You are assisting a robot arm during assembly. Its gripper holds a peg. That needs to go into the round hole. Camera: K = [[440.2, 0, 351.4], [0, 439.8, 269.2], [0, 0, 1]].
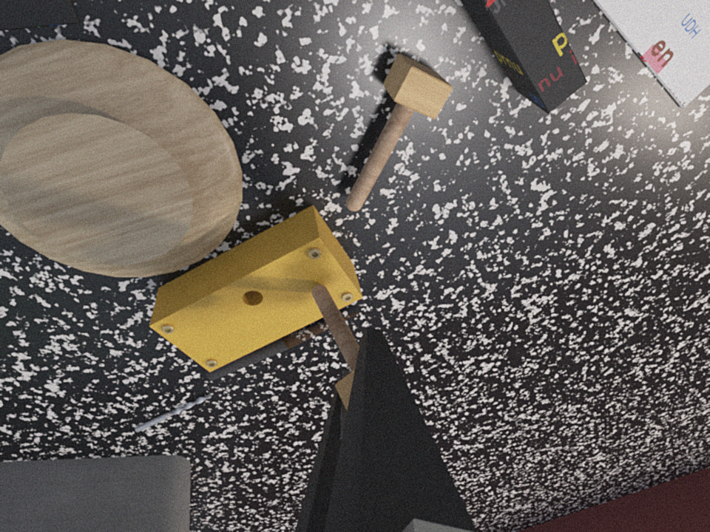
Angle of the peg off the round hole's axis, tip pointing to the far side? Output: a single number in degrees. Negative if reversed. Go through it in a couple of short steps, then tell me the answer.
Tip at (317, 287)
30 mm back along its center line: (343, 337)
If it were straight, that would be at (325, 338)
The difference has a component of 2.7 px to the far side
At about 1.7 px/mm, that's 2.7 / 1.7 = 1.6 mm
Its tail end leans asin(1.6 / 30) = 3° that way, so its tip points to the near side
Answer: -3
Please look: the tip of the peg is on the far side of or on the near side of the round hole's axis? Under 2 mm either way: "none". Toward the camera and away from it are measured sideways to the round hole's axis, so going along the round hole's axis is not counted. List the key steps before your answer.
Tip at (317, 287), round hole at (252, 298)
Gap along the axis ≈ 0.3 mm
Pushed straight in, it lands at (317, 287)
Its miss has a component of 5.5 px to the near side
Scale that way ≈ 1.68 px/mm
Offset = 5.5 / 1.68 = 3.3 mm
Answer: near side
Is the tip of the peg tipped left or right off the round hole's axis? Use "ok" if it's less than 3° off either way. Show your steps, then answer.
Tip at (317, 287)
30 mm back along its center line: (343, 337)
If it were straight, that would be at (325, 338)
The difference has a component of 18.7 px right
At about 2.52 px/mm, that's 18.7 / 2.52 = 7.4 mm
Its tail end leans asin(7.4 / 30) = 14° that way, so its tip points left
Answer: left
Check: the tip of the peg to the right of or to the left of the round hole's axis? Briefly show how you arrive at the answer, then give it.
Tip at (317, 287), round hole at (252, 298)
Gap along the axis ≈ 0.3 mm
Pushed straight in, it lands at (317, 287)
Its miss has a component of 65.0 px right
Scale that way ≈ 2.29 px/mm
Offset = 65.0 / 2.29 = 28.4 mm
Answer: right
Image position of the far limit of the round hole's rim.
(253, 305)
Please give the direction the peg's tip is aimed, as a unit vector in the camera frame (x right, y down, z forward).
[-0.41, -0.63, 0.66]
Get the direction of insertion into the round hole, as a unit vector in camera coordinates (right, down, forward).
[-0.17, -0.63, 0.76]
